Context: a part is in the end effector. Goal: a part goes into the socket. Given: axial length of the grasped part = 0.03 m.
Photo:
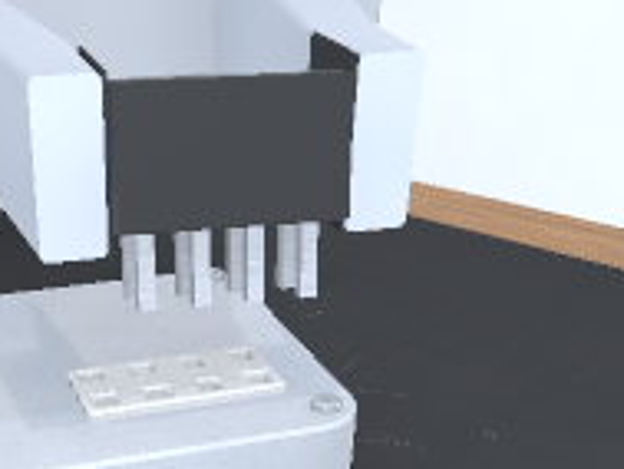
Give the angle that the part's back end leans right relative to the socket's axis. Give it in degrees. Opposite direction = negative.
-1.6
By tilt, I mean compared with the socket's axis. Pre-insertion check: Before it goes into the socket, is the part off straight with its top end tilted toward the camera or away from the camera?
Its top end is tilted 11.5° away from the camera.
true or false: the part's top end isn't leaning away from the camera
false
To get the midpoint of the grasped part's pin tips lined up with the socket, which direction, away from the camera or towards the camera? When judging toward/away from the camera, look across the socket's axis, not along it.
towards
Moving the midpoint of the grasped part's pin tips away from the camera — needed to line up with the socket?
no
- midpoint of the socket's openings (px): [175, 376]
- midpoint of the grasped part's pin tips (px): [218, 297]
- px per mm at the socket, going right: 6.6
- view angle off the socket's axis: 63.6 degrees
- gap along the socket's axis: 1.15 cm
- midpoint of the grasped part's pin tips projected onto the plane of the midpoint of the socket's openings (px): [217, 368]
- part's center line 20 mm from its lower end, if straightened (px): [221, 159]
